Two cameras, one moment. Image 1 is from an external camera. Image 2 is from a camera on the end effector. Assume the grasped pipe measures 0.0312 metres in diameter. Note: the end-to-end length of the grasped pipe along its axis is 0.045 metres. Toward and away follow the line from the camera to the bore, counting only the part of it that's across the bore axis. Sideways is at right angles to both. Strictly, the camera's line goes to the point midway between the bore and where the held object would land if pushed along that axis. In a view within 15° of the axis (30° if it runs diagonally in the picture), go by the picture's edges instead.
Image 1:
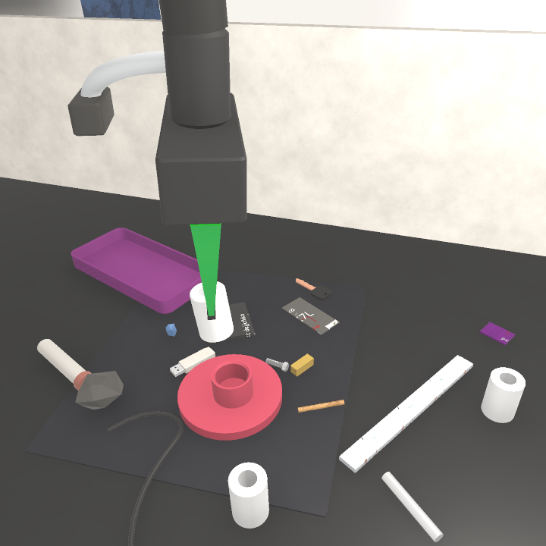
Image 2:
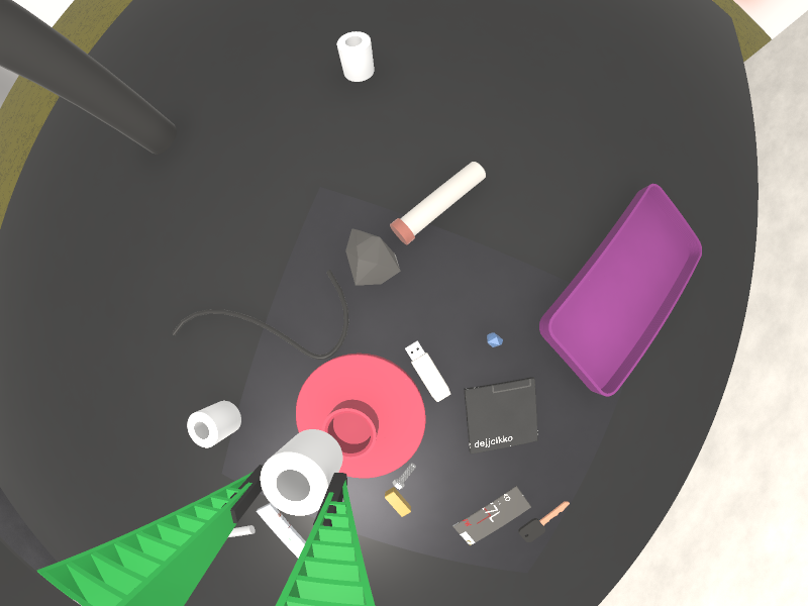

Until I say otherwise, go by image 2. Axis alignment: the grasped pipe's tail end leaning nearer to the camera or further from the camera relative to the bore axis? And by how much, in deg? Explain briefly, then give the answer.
If it were straight, the grasped pipe would be seen about 27° from end-on
It's seen about 22° from end-on
Its tail end leans 27 - 22 = 5° nearer to the camera, so its leading end points further from the camera
=> 5° nearer
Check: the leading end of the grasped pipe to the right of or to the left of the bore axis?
Left
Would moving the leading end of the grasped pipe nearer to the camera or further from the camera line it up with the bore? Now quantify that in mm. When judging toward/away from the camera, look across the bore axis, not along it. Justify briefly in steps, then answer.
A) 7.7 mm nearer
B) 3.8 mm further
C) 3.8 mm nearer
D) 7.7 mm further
Image 2: leading end at (315, 455), bore at (348, 434)
Image 1: leading end at (216, 331), bore at (231, 373)
Let g be the gap along the axis, d the offset away from image 2's camera, and s the offset to the right in image 2
s ≈ -11.7 mm
In image 2 it looks 19.4 mm out along the axis: 0.37 g + 0.93 d + 0.06 s = 19.4
In image 1 it looks 39.5 mm out along the axis: 0.71 g - 0.36 d + 0.61 s = 39.5
Solving: g = 63.8 mm, d = -3.8 mm
=> B
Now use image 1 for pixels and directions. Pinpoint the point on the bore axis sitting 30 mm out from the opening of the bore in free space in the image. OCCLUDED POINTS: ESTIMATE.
(229, 351)
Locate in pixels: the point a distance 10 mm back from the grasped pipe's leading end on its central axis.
(214, 322)
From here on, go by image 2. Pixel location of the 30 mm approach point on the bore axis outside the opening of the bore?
(341, 449)
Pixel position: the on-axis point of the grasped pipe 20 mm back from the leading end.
(306, 467)
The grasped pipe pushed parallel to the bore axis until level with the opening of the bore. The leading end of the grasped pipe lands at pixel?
(336, 422)
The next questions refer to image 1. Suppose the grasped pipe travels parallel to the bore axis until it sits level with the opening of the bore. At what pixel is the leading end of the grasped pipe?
(222, 381)
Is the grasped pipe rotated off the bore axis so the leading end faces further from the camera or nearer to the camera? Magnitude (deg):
2° nearer
